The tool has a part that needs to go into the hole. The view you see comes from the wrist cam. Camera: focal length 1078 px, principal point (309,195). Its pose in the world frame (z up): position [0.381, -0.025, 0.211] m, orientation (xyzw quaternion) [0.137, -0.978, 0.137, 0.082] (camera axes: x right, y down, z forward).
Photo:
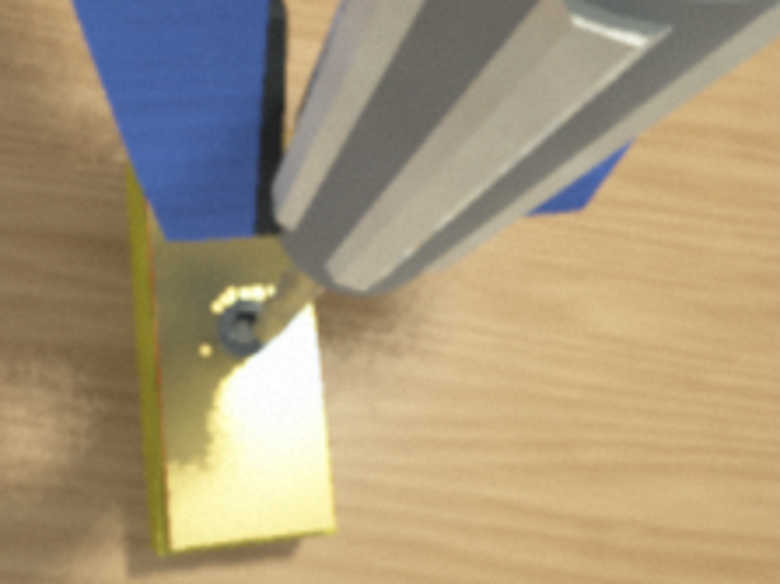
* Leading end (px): (266,328)
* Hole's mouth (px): (247,326)
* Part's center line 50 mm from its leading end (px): (311,270)
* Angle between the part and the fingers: 38 degrees
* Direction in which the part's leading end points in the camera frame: [-0.14, 0.25, 0.96]
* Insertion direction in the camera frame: [-0.20, 0.24, 0.95]
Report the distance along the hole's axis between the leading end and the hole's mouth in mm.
Unclear when looking along the axis: roughly 3 to 21 mm. A look from the side would help.
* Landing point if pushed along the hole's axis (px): (258,335)
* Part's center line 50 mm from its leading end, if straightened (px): (339,270)
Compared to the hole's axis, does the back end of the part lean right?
No
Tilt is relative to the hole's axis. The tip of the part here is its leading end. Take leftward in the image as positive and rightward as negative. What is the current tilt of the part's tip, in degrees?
-4°
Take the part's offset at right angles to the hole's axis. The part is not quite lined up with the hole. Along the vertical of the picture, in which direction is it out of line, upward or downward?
Downward
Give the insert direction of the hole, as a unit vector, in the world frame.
[0.00, 0.00, -1.00]
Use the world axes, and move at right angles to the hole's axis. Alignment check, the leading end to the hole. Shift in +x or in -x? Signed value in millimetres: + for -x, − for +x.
-2.1
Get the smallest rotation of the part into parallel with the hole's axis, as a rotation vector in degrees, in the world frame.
[1, -3, 0]
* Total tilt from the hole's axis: 4 degrees
